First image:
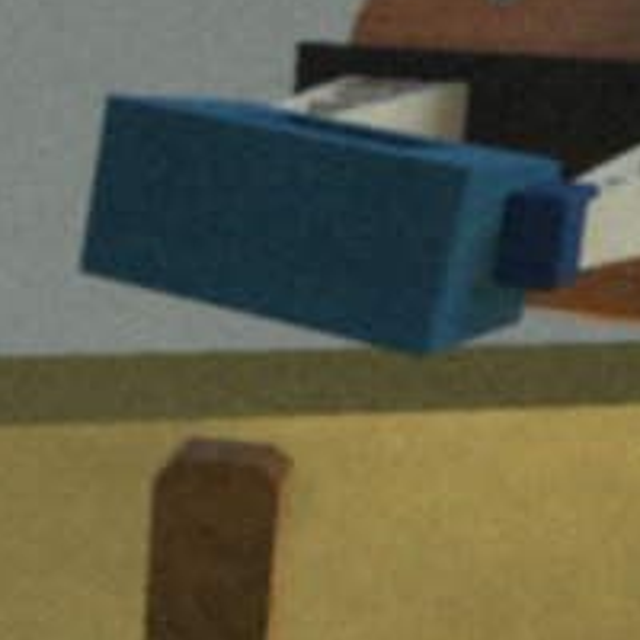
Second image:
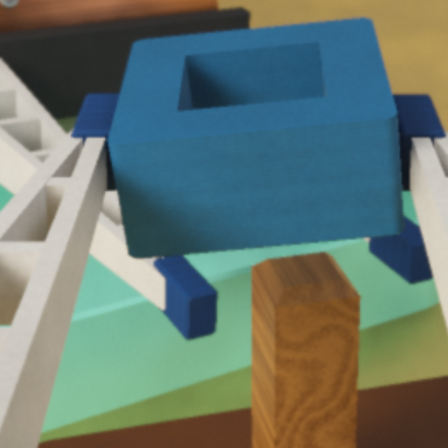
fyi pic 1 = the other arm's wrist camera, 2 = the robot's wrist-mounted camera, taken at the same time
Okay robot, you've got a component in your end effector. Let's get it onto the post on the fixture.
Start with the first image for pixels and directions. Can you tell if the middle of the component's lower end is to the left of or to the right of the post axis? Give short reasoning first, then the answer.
Bottom at (308, 298), post at (226, 450)
Gap along the axis ≈ 15.9 mm
Pushed straight on, it lands at (294, 451)
Its miss has a component of 68.7 px right
Scale that way ≈ 9.68 px/mm
Offset = 68.7 / 9.68 = 7.1 mm
So: Right
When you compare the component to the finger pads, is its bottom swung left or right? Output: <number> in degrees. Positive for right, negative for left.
-6
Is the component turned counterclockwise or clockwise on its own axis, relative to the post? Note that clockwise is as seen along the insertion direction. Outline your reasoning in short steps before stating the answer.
Across its bottom, its midline runs from (150, 260) to (478, 339)
Matched to the post, that would run from (136, 264) to (485, 333)
So it's rolled about 15° clockwise
So: Clockwise
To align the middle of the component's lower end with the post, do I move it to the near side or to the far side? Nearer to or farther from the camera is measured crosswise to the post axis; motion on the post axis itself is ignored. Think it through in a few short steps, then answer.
The first image: bottom at (308, 298), post at (226, 450)
The second image: bottom at (264, 182), post at (305, 268)
Let g be the gap along the axis, d the offset away from the first image's camera, and s the offset to the right in the first image
s ≈ 7.1 mm
In the first image it looks 15.7 mm out along the axis: 0.97 g + 0.26 d - 0.01 s = 15.7
In the second image it looks 11.9 mm out along the axis: 0.88 g - 0.44 d - 0.19 s = 11.9
Solving: g = 15.8 mm, d = 1.6 mm
So: Near side
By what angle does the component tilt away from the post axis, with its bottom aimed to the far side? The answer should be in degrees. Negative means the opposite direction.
-1
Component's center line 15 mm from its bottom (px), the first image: (340, 146)
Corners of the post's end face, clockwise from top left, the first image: (190, 436), (274, 443), (263, 465), (176, 457)
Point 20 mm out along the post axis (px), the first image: (240, 255)
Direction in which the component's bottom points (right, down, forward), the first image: [-0.16, 0.92, 0.36]
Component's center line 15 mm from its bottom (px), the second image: (253, 85)
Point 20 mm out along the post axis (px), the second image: (306, 144)
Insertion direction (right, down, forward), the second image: [0.00, 0.94, 0.34]
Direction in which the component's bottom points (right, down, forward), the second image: [0.11, 0.91, 0.39]
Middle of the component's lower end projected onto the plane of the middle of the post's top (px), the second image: (264, 282)
